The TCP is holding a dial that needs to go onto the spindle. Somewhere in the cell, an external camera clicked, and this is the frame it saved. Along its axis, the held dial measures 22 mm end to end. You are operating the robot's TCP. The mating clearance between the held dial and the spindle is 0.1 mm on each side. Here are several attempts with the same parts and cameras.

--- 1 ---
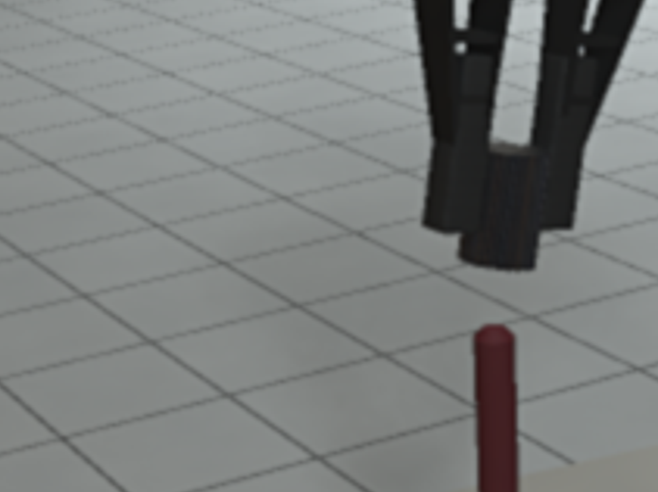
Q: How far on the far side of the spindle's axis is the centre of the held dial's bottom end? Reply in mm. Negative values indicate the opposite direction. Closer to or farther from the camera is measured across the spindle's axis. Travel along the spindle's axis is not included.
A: +1.6
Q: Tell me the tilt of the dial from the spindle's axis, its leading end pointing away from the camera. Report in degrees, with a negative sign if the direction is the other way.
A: -8
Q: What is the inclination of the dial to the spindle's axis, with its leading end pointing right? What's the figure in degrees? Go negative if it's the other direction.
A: -9

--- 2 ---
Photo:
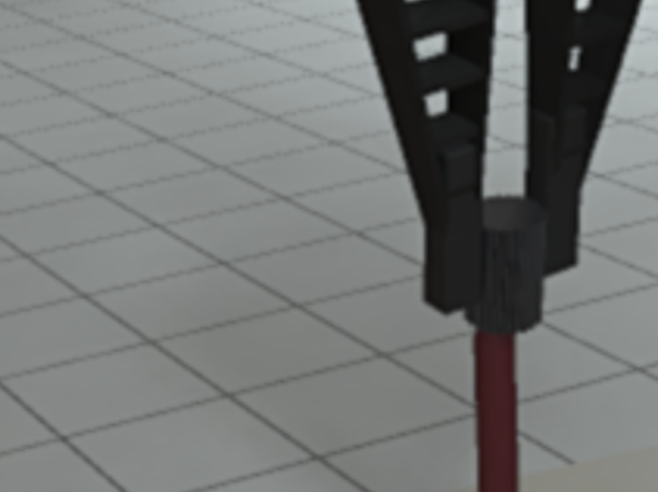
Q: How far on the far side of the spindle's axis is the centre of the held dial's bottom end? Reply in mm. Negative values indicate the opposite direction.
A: -1.0
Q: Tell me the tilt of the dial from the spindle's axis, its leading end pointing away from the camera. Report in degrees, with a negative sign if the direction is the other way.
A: +9
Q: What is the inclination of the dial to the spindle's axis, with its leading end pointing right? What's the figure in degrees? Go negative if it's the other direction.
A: -3

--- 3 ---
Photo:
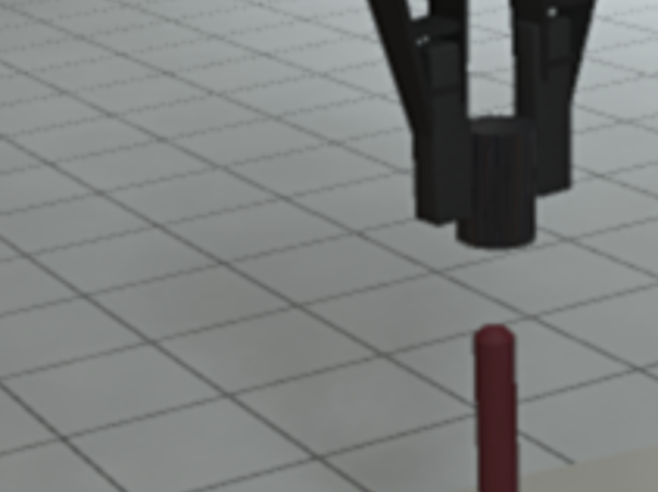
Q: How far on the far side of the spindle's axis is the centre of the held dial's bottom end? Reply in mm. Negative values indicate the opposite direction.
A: -2.0
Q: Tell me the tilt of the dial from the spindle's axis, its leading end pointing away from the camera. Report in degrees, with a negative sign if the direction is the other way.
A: -1
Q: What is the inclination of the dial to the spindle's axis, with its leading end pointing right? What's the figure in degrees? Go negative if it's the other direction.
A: -3
